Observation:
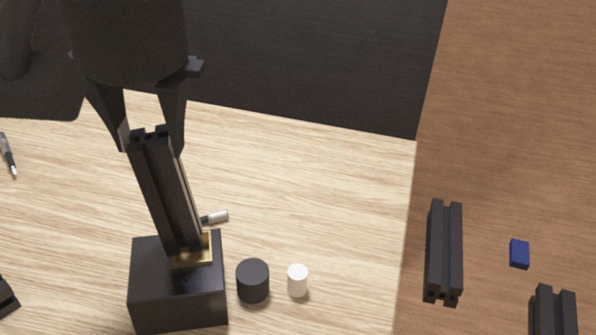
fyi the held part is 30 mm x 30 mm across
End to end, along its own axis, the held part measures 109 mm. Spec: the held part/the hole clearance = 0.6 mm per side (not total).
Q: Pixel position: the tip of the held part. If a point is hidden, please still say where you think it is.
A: (185, 241)
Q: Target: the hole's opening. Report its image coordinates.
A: (190, 247)
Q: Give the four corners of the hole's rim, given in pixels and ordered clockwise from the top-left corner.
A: (172, 235), (208, 231), (210, 259), (172, 263)
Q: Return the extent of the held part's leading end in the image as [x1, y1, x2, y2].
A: [167, 225, 203, 257]
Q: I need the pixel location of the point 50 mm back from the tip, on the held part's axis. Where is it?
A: (170, 197)
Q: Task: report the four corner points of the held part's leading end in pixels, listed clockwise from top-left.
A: (168, 232), (202, 225), (203, 250), (167, 257)
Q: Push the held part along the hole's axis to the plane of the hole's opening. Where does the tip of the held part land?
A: (185, 243)
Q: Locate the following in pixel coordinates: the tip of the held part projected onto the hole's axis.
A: (190, 244)
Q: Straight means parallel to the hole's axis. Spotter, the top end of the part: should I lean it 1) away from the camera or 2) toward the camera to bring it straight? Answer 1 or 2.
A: 2
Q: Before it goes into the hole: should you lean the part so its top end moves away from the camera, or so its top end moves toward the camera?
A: toward
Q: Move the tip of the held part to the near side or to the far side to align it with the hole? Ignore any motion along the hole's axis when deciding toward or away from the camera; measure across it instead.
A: near side
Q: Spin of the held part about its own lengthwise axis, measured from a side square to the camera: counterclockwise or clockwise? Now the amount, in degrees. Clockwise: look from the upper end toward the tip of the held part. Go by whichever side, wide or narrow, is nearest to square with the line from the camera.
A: clockwise, 14°
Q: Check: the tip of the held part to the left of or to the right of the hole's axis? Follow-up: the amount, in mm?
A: left, 4 mm
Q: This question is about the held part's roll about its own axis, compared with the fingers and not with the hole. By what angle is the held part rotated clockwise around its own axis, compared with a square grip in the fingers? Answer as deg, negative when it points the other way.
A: -16
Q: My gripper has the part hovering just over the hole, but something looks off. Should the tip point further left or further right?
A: Further left.
